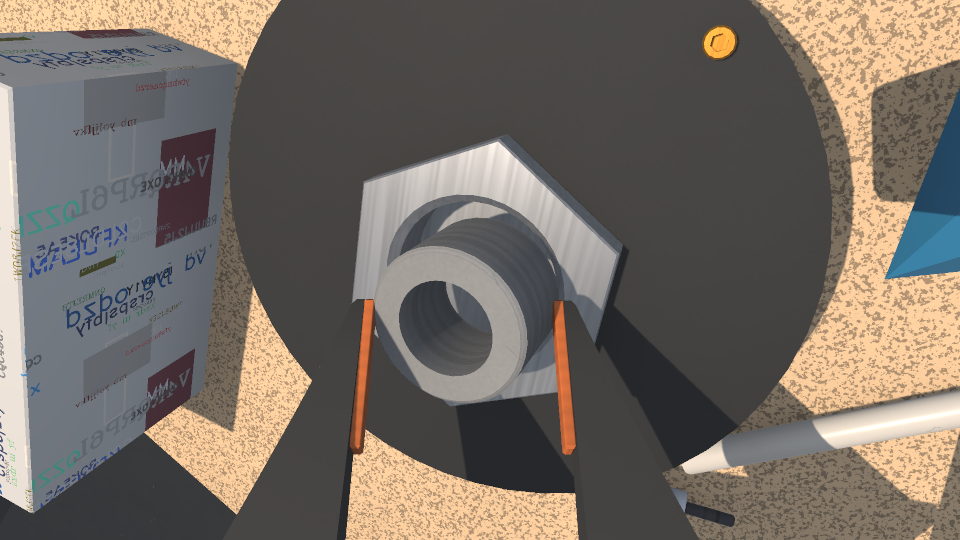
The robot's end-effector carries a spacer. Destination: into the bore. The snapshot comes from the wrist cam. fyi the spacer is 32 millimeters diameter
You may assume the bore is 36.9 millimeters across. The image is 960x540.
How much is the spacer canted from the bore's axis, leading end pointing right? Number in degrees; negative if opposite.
4.2
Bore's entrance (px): (471, 286)
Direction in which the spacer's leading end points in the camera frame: [0.39, -0.33, 0.86]
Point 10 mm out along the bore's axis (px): (455, 304)
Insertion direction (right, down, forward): [0.33, -0.35, 0.88]
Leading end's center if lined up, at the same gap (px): (469, 288)
